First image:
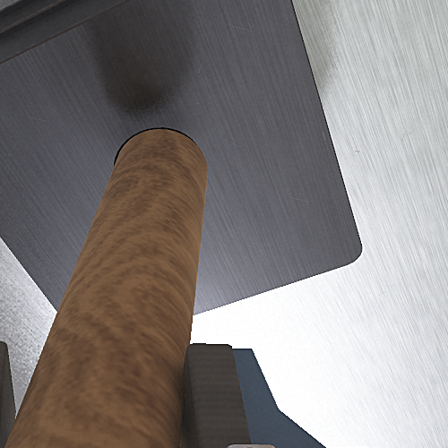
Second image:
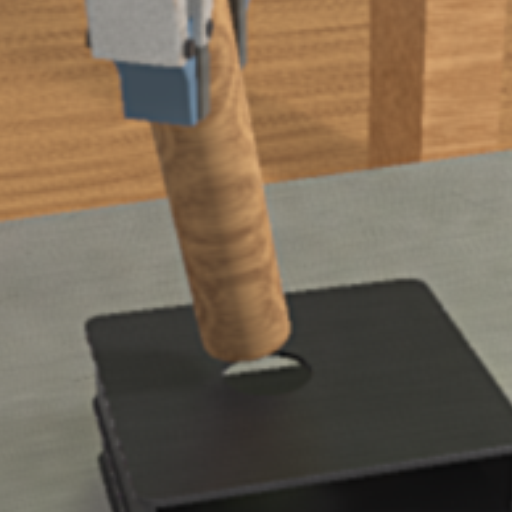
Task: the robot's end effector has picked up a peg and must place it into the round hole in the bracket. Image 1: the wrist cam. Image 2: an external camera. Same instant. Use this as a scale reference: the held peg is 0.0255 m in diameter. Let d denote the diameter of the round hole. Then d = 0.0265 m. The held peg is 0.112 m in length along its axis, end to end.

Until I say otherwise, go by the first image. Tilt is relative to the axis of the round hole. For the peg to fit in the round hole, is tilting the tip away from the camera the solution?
No

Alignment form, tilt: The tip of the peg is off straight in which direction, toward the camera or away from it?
The tip is off straight by 7° away from the camera.

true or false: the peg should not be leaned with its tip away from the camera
true

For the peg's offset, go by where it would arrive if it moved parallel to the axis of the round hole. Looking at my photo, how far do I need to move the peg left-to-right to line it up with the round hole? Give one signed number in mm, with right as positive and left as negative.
-1.0 mm

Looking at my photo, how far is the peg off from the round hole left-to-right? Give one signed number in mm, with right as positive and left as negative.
+1.0 mm

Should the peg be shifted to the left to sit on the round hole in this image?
Yes

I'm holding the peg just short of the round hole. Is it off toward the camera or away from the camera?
It's off toward the camera.

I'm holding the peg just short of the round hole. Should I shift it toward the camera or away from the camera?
I should shift it away from the camera.

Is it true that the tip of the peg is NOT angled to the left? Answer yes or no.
yes

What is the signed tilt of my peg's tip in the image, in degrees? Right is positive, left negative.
9°

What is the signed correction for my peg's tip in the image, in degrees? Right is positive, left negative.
-9°
